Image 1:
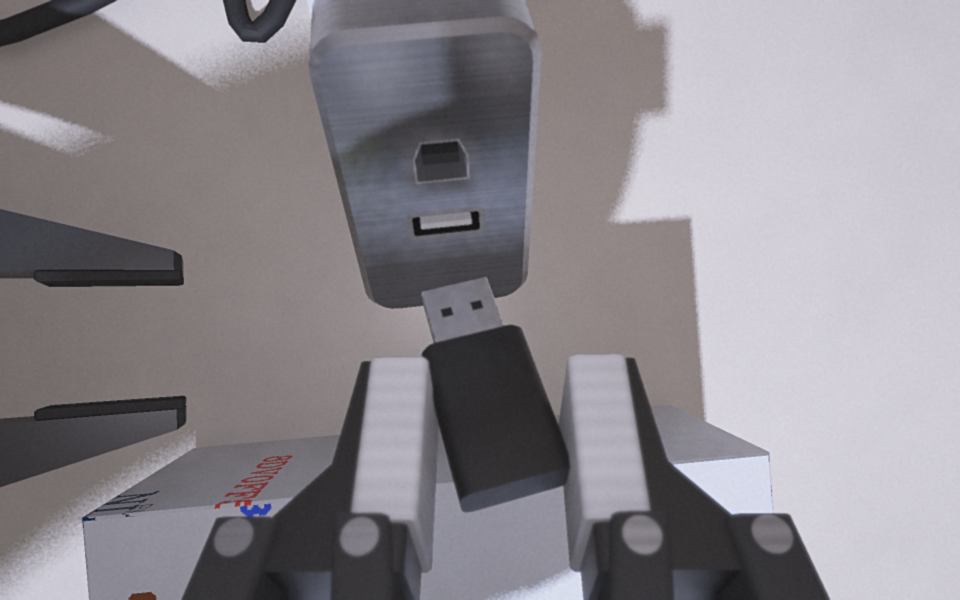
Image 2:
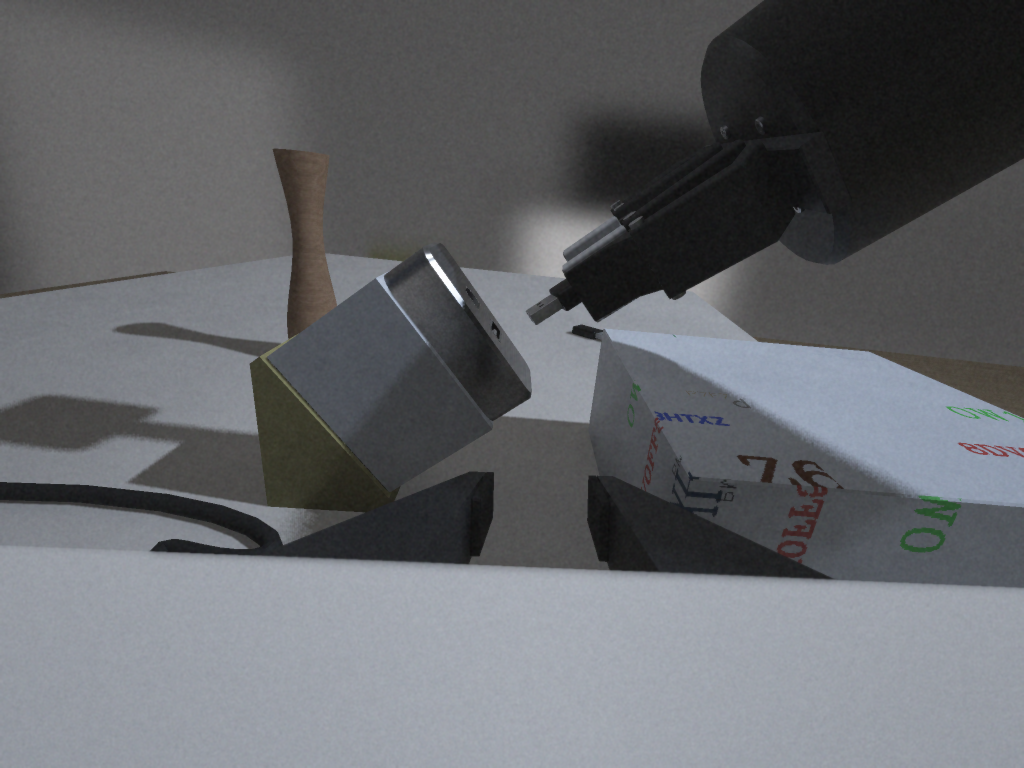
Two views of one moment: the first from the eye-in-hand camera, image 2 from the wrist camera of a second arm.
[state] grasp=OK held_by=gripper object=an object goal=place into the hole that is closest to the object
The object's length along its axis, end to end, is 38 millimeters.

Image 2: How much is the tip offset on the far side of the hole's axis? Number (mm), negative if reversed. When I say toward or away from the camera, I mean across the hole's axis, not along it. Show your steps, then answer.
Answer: Image 2: tip at (530, 318), hole at (495, 330)
Image 1: tip at (454, 290), hole at (446, 223)
Let g be the gap along the axis, d the offset away from image 2's camera, and s the offset downward in image 2
s ≈ 3.3 mm
In image 2 it looks 13.5 mm out along the axis: 0.98 g + 0.18 d = 13.5
In image 1 it looks -0.1 mm across the axis (right is positive): 0.97 d - 0.23 s = -0.1
Solving: g = 13.7 mm, d = 0.7 mm
=> +0.7

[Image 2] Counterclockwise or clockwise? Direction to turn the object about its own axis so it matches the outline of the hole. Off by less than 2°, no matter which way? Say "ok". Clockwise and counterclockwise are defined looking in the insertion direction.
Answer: ok

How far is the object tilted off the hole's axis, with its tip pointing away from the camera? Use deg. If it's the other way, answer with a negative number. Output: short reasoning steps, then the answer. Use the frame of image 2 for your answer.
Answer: If it were straight, the object would be seen about 84° from end-on
It's seen about 93° from end-on
Its back end leans 93 - 84 = 9° away from the camera, so its tip points towards the camera
=> -9
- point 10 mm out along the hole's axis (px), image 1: (451, 263)
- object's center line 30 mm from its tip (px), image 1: (502, 441)
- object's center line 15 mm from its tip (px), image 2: (564, 296)
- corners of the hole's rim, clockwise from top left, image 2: (492, 320), (500, 331), (499, 340), (491, 328)
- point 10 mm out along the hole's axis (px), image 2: (517, 315)
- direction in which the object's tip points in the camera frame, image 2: [-0.84, 0.54, 0.03]
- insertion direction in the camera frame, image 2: [-0.83, 0.52, 0.18]
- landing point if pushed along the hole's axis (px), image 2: (500, 337)
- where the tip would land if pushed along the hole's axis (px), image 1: (447, 236)

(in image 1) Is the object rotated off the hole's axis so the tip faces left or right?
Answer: left
